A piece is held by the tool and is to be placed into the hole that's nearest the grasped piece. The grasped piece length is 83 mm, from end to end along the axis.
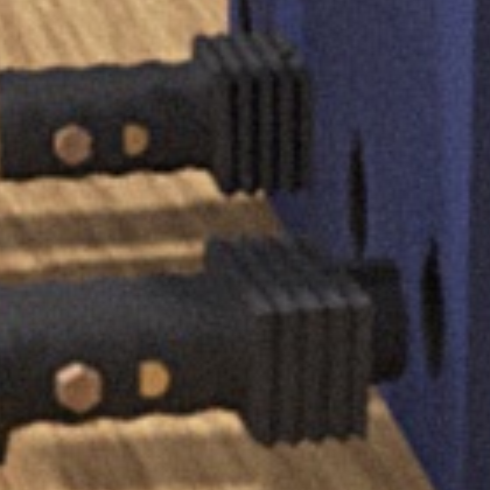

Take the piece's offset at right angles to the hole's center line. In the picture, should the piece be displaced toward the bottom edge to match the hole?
No
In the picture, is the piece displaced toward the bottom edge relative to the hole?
Yes
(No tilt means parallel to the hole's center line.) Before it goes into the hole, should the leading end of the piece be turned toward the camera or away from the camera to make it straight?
toward
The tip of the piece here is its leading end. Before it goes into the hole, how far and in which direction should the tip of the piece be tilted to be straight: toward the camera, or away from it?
5° toward the camera
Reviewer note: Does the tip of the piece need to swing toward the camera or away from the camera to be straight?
The tip needs to swing 5° toward the camera.
